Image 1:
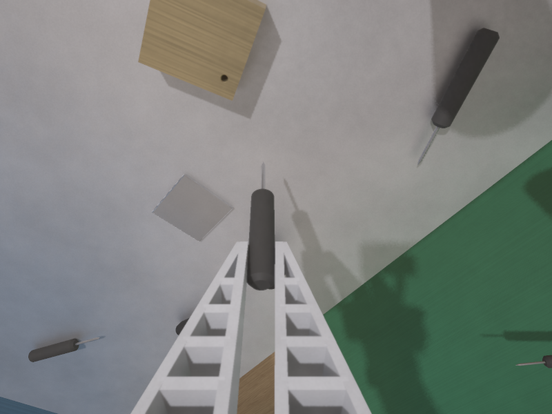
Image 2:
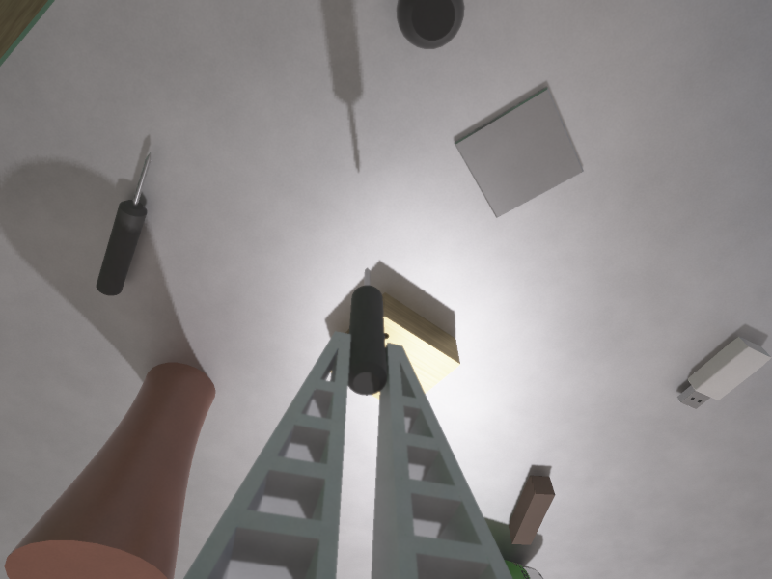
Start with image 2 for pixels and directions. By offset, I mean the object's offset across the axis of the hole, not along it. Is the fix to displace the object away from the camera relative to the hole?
Yes
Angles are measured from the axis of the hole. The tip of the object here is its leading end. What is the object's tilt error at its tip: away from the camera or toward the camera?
The tip is off by 9° away from the camera.
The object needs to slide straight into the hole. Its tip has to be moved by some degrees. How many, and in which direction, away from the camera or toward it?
9 degrees, toward the camera.
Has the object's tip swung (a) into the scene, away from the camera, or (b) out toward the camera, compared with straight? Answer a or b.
a
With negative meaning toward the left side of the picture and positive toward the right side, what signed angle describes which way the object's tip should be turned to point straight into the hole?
+2°
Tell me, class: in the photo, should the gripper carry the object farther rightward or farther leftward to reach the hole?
It should carry it farther rightward.
